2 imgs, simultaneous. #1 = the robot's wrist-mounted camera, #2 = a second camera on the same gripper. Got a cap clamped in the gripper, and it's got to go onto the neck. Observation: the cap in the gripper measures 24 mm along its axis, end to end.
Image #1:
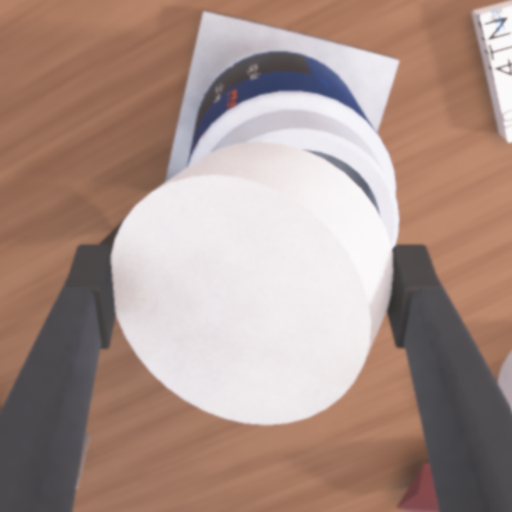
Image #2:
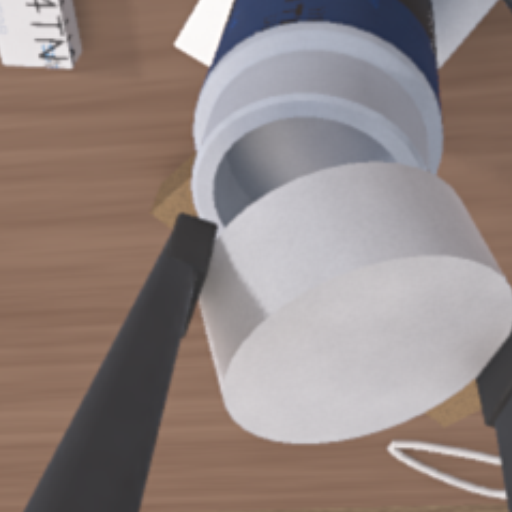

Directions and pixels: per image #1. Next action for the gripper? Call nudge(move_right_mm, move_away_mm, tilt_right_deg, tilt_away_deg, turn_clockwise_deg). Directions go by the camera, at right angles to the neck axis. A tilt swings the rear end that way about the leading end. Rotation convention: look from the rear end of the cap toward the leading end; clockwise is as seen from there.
nudge(7.0, 1.4, 22, 4, 0)
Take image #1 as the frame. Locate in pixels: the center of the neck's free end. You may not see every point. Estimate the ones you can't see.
(296,230)
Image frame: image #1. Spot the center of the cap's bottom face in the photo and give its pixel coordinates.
(270,261)
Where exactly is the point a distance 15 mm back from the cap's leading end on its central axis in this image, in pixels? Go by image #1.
(247,290)
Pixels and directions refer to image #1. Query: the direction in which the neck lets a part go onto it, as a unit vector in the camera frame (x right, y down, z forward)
[0.00, -0.43, 0.90]
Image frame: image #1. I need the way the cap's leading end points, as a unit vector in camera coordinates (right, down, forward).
[0.37, -0.39, 0.84]
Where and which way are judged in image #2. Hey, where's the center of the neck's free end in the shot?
(310,201)
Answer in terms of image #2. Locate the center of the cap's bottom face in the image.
(336,267)
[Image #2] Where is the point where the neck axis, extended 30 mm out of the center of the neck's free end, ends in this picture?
(298,297)
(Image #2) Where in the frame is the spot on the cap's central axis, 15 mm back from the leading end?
(359,324)
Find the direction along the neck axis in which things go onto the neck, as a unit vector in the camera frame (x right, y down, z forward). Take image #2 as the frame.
[0.05, -0.67, 0.74]
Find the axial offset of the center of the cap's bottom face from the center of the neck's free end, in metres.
0.0181
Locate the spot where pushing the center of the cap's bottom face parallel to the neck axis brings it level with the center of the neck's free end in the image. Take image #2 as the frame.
(340,212)
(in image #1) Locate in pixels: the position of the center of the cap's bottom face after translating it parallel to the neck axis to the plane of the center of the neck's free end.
(267,229)
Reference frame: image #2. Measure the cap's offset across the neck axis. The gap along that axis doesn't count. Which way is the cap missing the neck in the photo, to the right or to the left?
It's missing it to the right.
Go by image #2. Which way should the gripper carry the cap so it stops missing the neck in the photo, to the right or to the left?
It should carry it to the left.
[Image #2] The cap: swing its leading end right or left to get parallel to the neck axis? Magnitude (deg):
20.9 degrees right
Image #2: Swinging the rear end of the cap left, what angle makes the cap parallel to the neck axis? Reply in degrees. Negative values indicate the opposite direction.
20.9
